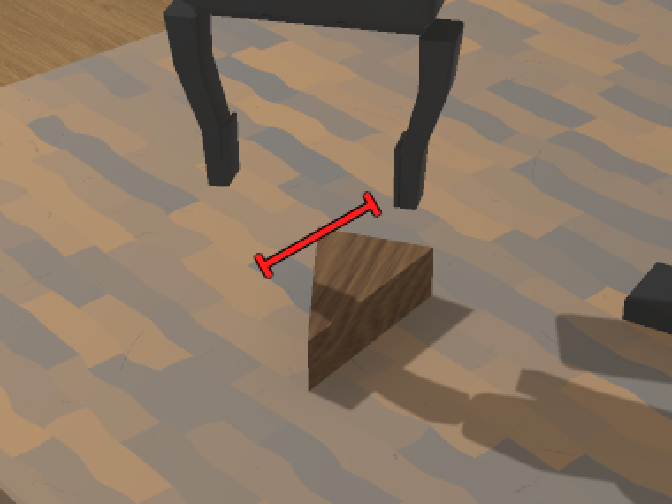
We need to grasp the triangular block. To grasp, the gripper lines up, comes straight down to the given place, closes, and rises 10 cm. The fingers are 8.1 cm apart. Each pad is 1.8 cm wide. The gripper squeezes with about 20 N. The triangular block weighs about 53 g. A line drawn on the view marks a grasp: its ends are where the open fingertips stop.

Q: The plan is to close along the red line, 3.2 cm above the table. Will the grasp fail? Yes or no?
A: Yes
